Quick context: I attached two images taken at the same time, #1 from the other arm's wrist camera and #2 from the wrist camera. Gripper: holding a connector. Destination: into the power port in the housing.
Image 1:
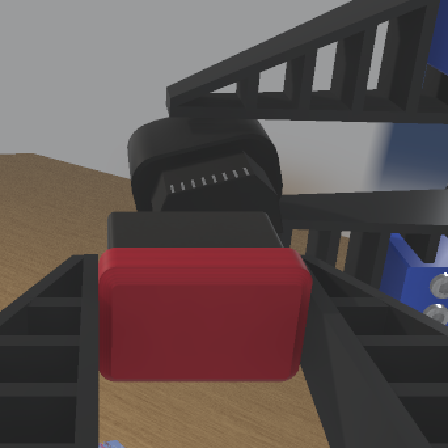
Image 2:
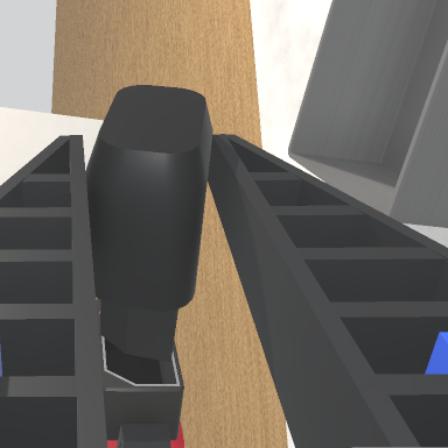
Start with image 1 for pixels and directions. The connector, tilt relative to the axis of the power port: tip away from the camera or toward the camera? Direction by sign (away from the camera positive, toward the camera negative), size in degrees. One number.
1
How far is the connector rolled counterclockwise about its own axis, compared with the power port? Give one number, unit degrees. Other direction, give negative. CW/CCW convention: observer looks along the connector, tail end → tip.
-15
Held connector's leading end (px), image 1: (217,216)
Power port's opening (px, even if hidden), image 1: (185,254)
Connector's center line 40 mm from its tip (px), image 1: (192,144)
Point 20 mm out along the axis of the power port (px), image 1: (174,207)
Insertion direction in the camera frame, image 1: [0.00, 0.45, -0.89]
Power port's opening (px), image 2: (136,339)
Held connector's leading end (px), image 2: (142,311)
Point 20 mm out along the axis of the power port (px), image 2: (142,264)
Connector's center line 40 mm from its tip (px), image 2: (154,122)
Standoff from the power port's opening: 14.7 mm
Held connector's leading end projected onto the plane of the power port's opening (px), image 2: (137,367)
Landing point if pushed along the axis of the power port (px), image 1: (230,252)
